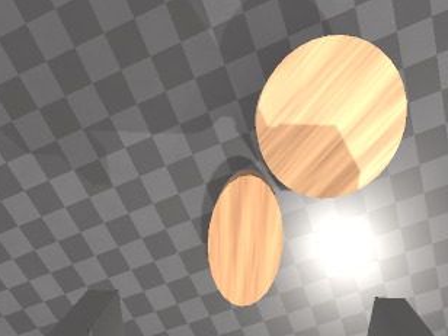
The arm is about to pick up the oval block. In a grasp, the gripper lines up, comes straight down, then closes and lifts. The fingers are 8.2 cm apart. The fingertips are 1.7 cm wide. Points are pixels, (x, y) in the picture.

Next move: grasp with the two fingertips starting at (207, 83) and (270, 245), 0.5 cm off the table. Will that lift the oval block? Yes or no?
No
